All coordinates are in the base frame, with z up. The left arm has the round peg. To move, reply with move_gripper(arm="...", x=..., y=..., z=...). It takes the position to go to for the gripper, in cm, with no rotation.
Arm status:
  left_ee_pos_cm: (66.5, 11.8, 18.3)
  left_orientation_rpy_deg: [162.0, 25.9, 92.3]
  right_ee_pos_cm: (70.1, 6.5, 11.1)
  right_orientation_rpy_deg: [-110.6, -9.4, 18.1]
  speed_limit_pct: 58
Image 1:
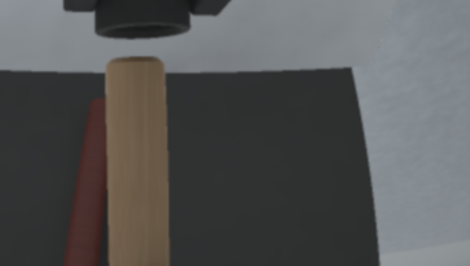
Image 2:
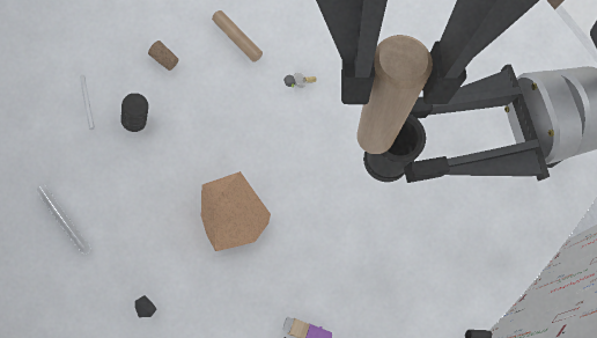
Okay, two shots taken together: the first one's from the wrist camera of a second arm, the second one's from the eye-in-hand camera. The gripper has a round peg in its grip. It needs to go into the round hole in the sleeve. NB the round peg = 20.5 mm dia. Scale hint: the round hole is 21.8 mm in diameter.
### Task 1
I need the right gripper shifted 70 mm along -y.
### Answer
move_gripper(arm="right", x=70.1, y=-0.5, z=11.1)
